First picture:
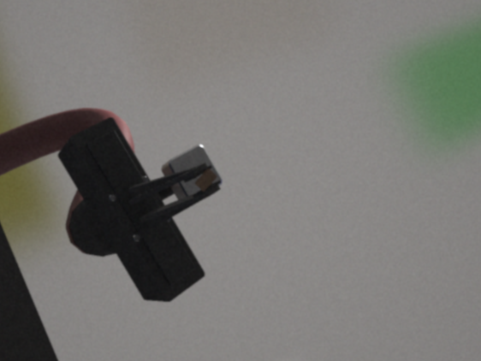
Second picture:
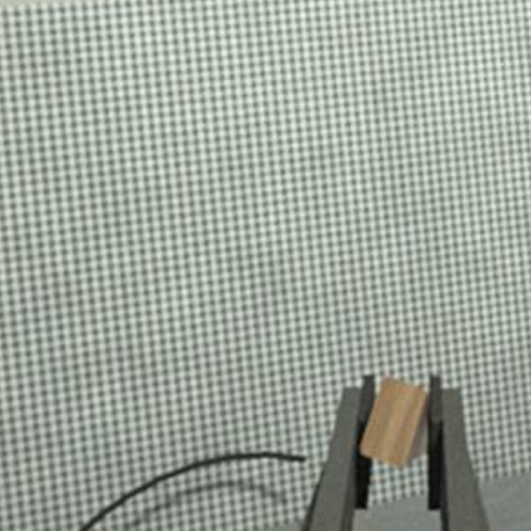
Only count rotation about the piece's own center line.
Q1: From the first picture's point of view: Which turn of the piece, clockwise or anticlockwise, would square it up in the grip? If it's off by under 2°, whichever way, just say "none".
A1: clockwise
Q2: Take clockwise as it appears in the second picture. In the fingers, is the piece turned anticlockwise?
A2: no
